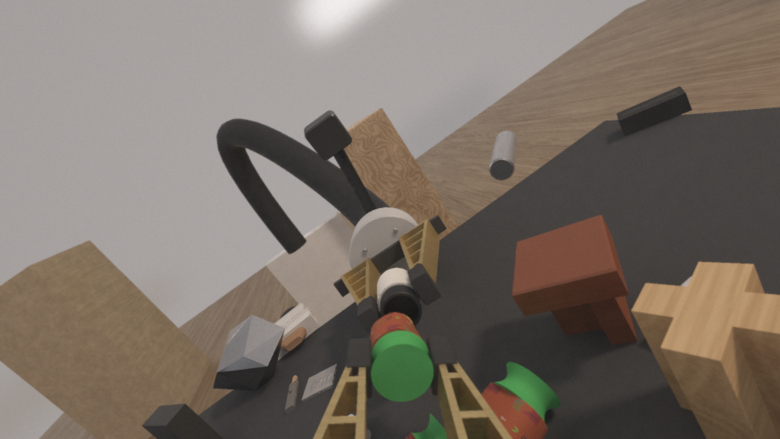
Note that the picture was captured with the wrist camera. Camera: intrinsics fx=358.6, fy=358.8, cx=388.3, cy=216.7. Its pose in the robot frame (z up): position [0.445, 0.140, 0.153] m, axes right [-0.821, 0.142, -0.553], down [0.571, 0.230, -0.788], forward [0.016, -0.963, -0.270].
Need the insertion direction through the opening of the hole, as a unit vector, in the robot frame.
[-0.04, -0.99, -0.12]

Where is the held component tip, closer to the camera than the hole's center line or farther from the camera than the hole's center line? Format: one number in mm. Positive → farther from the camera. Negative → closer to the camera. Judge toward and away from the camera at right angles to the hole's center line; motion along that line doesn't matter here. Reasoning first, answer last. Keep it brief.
Tip at [396, 329], hole at [401, 312]
Gap along the axis ≈ 8.4 mm
Pushed straight in, it lands at [395, 322]
Its miss has a component of 9.1 px farther from the camera
Scale that way ≈ 1.58 px/mm
Offset = 9.1 / 1.58 = 5.8 mm
So: 5.8

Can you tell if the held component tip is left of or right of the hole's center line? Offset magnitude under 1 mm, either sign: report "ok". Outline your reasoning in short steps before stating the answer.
Tip at [396, 329], hole at [401, 312]
Gap along the axis ≈ 8.4 mm
Pushed straight in, it lands at [395, 322]
Its miss has a component of 7.8 px left
Scale that way ≈ 1.68 px/mm
Offset = 7.8 / 1.68 = 4.6 mm
So: Left

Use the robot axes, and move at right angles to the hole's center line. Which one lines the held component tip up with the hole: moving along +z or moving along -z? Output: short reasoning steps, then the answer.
Move right ≈ 4.6 mm, along [-0.90, 0.08, -0.42]
Move farther from the camera ≈ -5.7 mm, along [0.43, 0.09, -0.90]
z: 4.6 × -0.42 + -5.7 × -0.9 = 3.2 mm
So: +z

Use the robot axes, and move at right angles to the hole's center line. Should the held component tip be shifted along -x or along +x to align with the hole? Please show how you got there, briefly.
Move right ≈ 4.6 mm, along [-0.90, 0.08, -0.42]
Move farther from the camera ≈ -5.7 mm, along [0.43, 0.09, -0.90]
x: 4.6 × -0.9 + -5.7 × 0.43 = -6.6 mm
So: -x

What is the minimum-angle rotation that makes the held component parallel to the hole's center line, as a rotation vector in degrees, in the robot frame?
[0, 0, 0]

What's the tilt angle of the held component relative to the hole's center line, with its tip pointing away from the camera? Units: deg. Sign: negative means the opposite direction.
0

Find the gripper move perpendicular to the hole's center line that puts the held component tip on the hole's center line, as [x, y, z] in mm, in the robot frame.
[-6.6, -0.1, 3.2]

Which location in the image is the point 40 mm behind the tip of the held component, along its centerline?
[401, 369]

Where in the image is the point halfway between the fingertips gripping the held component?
[399, 352]

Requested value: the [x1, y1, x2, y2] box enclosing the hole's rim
[383, 295, 418, 328]

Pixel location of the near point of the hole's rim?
[398, 295]

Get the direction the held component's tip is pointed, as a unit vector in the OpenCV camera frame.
[-0.05, -0.16, 0.99]

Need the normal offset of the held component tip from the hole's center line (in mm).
7.4 mm
